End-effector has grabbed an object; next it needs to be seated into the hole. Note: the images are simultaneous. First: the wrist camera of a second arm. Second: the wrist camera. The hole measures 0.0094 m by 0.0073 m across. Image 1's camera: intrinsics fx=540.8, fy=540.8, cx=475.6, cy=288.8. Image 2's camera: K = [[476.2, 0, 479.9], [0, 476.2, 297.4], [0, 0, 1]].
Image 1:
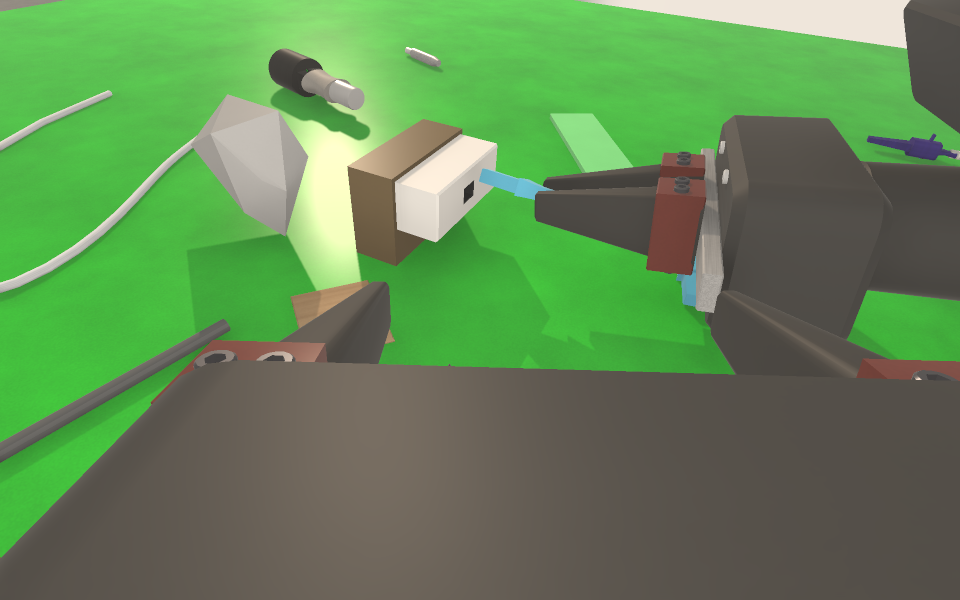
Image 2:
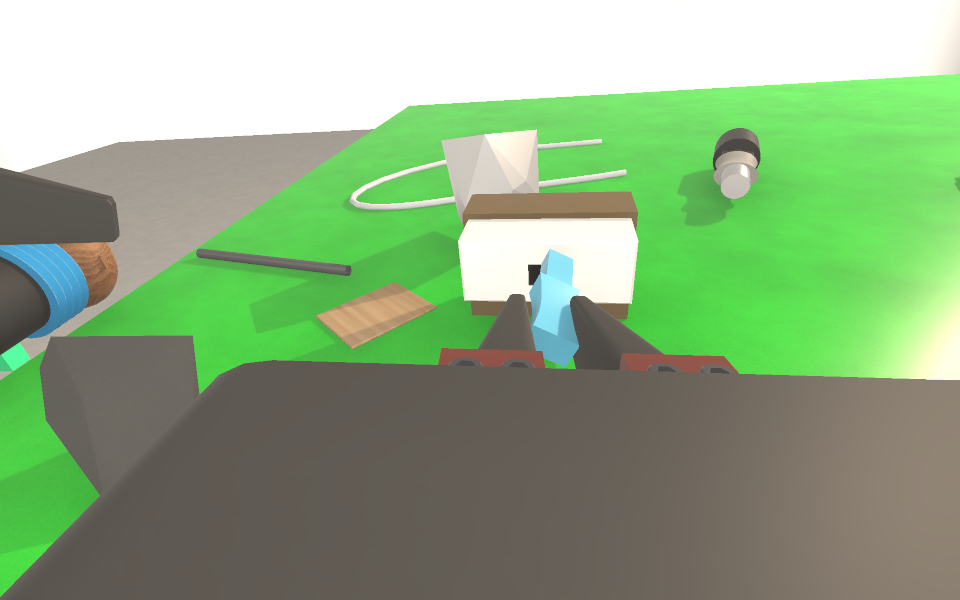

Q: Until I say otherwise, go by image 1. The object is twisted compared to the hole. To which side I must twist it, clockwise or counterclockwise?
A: Counterclockwise
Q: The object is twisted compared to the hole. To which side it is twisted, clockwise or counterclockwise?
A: Clockwise
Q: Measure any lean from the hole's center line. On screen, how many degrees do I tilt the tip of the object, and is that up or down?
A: 2°, down
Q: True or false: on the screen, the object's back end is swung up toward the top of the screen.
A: False
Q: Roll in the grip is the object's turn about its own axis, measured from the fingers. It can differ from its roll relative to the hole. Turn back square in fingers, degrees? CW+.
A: -21°
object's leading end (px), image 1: (483, 175)
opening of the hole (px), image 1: (468, 192)
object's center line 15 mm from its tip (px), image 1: (513, 184)
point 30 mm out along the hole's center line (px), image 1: (529, 209)
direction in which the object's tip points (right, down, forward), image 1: [-0.88, -0.35, 0.32]
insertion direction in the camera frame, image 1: [-0.89, -0.32, 0.32]
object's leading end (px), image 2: (557, 260)
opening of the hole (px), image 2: (543, 275)
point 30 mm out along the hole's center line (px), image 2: (538, 324)
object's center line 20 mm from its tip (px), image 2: (554, 293)
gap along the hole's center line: 5 mm
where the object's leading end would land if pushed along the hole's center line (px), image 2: (557, 254)
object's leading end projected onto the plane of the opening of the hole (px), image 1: (474, 172)
